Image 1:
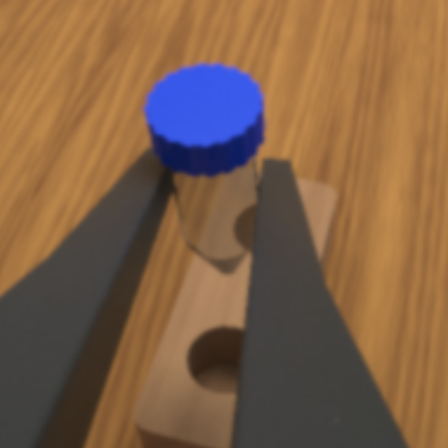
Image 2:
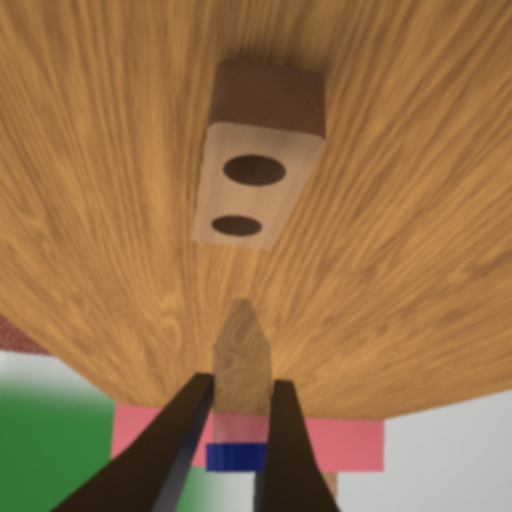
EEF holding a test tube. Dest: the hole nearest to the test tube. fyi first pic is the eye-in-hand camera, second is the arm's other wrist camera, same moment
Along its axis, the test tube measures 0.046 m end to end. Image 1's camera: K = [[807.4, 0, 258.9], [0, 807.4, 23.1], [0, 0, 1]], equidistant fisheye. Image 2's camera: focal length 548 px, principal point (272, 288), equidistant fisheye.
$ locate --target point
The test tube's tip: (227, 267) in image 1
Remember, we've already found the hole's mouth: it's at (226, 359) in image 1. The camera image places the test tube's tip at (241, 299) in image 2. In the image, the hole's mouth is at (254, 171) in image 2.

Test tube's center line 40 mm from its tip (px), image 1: (207, 130)
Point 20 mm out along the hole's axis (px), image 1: (223, 317)
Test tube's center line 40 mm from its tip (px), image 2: (242, 447)
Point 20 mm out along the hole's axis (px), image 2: (250, 231)
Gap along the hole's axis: 4.03 cm
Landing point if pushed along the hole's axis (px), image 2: (250, 171)
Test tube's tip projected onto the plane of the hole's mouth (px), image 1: (231, 359)
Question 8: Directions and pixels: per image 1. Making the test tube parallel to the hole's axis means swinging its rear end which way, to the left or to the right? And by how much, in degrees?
Right, 4 degrees
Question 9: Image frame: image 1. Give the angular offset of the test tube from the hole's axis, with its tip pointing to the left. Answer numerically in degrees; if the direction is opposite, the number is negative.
-4
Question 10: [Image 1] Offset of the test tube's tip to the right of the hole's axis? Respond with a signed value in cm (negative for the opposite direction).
+0.13
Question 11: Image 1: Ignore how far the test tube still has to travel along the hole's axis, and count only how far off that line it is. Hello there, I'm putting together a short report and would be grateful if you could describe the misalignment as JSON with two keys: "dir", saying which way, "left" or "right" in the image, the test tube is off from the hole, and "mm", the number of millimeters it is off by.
{"dir": "right", "mm": 1.3}
